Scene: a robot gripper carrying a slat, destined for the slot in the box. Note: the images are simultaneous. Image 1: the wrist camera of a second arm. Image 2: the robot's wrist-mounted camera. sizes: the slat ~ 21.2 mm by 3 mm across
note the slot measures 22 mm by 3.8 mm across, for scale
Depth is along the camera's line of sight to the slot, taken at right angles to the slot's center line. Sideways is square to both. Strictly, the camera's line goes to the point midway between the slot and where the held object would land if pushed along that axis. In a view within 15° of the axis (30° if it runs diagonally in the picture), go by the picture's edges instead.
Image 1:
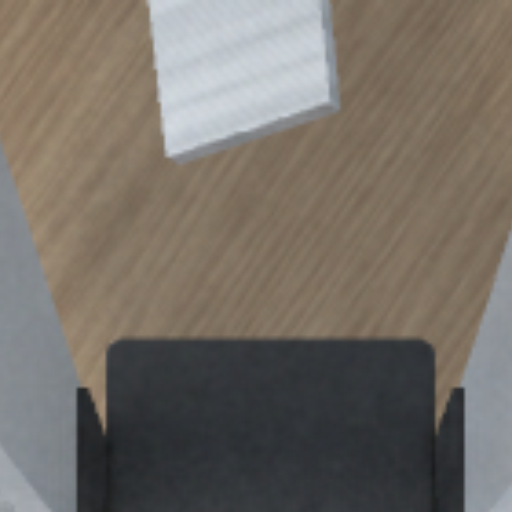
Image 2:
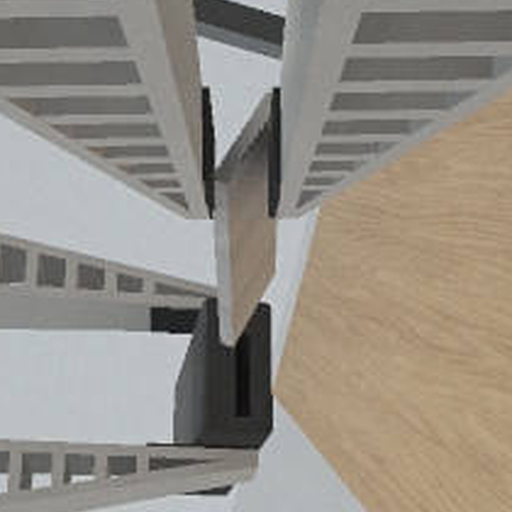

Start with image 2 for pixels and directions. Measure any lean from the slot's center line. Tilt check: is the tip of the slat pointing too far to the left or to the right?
right

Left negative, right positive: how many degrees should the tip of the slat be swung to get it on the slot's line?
-13°

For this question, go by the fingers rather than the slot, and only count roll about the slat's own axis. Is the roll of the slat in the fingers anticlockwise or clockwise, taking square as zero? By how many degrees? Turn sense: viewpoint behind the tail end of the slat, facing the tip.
27 degrees clockwise

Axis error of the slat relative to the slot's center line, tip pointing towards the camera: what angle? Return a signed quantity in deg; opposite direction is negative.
+1

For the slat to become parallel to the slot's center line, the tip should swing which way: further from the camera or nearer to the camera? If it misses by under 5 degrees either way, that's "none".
none

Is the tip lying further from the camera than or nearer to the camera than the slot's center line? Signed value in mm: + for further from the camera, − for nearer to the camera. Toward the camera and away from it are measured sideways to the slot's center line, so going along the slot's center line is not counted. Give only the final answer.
+3

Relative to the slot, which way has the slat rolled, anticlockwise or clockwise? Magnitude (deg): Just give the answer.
27 degrees clockwise

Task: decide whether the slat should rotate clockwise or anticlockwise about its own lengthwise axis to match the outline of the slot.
Anticlockwise
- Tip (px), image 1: (251, 135)
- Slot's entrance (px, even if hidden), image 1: (294, 377)
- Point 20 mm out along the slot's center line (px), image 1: (294, 213)
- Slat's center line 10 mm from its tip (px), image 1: (241, 44)
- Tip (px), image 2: (248, 307)
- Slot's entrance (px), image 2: (242, 374)
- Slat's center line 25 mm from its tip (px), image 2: (247, 239)
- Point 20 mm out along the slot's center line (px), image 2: (259, 342)
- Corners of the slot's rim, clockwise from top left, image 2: (235, 333), (250, 334), (250, 417), (235, 416)
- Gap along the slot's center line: 27 mm
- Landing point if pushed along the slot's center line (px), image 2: (227, 355)
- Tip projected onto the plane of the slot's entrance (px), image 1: (251, 361)
